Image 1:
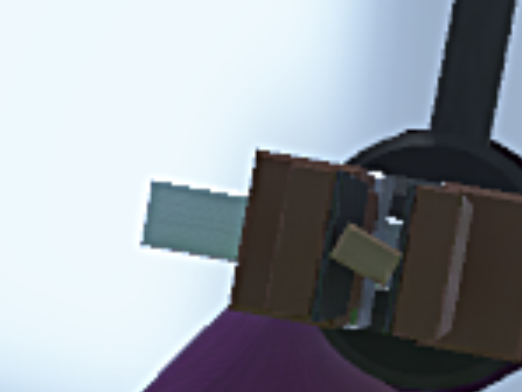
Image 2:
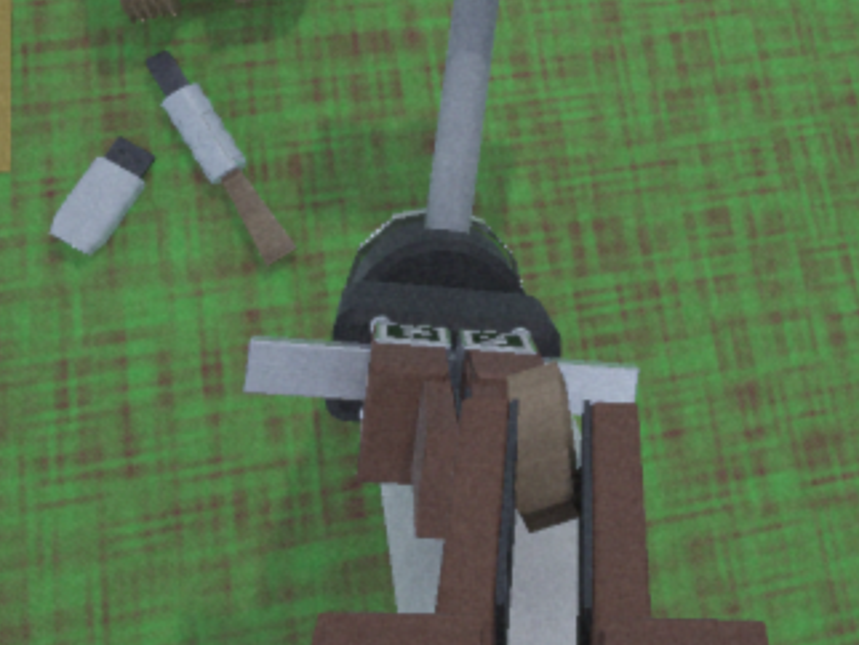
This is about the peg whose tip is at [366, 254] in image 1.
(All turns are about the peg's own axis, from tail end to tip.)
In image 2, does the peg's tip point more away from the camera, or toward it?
Away
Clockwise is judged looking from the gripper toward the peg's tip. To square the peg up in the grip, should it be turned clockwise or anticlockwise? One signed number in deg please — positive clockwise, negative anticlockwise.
20
